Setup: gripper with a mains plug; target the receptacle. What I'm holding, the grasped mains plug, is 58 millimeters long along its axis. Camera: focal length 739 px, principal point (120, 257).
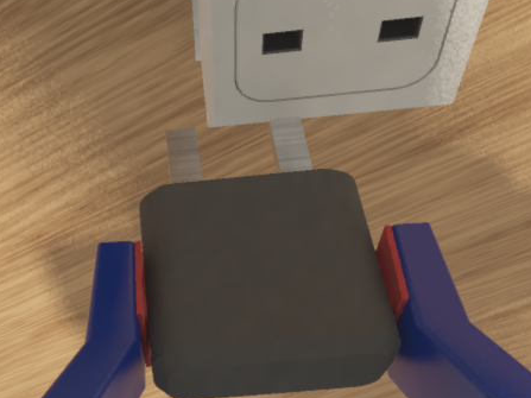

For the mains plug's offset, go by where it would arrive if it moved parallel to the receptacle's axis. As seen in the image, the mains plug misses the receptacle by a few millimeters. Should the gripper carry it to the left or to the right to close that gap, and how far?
To the right, 24.1 mm
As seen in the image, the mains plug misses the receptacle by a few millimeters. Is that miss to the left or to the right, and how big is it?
To the left, 24.1 mm
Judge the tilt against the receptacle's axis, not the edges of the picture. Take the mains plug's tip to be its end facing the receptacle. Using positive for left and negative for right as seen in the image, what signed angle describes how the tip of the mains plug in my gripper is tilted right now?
2°
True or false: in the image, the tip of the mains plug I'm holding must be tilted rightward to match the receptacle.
True
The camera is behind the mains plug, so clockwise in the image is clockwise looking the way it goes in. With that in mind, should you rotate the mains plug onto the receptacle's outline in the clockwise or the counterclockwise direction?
Rotate it in the counterclockwise direction.
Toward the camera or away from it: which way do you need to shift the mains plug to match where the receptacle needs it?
Toward
